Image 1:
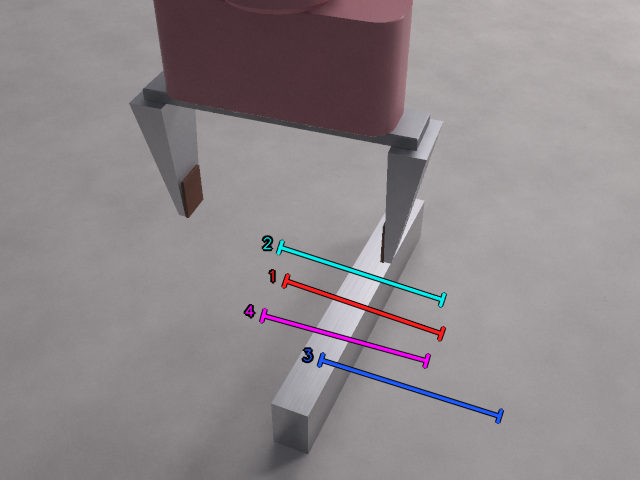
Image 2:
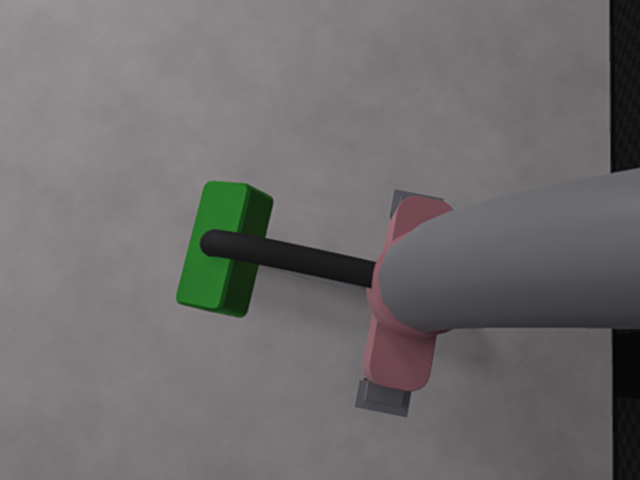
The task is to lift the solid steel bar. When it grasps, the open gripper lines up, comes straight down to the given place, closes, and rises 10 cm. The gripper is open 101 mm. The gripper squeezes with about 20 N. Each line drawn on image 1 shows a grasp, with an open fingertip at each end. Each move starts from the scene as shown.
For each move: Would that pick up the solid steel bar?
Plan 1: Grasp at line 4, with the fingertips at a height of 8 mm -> Yes.
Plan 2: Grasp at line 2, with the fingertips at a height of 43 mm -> No.
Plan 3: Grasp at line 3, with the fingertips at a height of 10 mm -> No.
